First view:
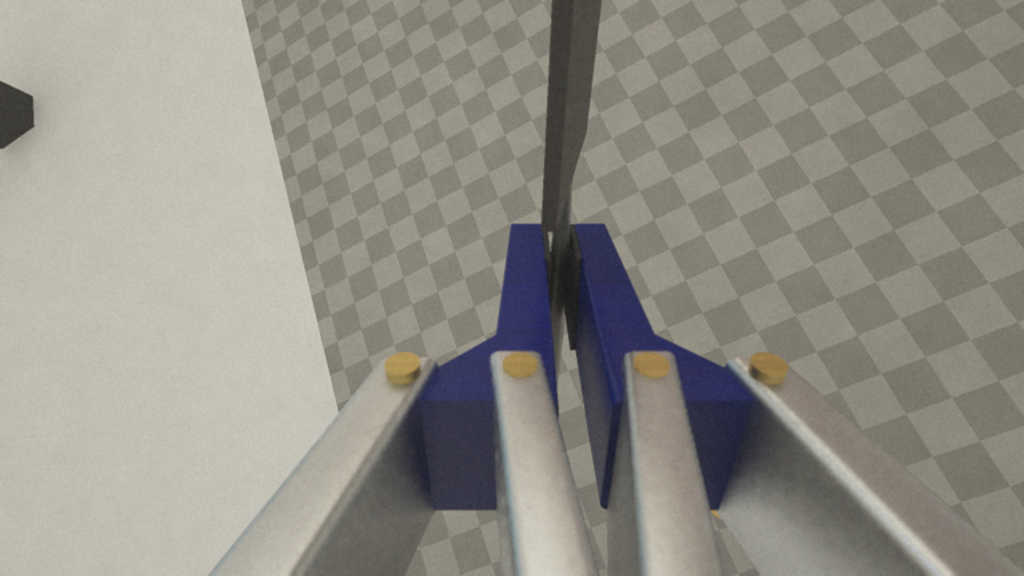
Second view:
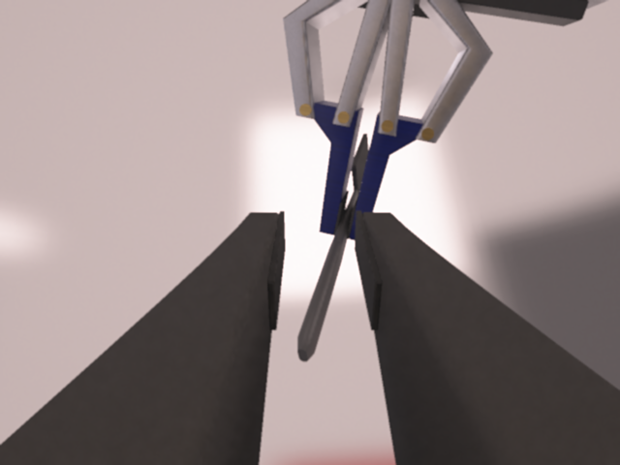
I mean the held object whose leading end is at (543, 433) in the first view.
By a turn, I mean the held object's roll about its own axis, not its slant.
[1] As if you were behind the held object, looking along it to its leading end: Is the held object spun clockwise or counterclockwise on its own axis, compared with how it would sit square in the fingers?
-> clockwise
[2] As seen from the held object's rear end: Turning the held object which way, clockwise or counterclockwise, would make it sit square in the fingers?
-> counterclockwise
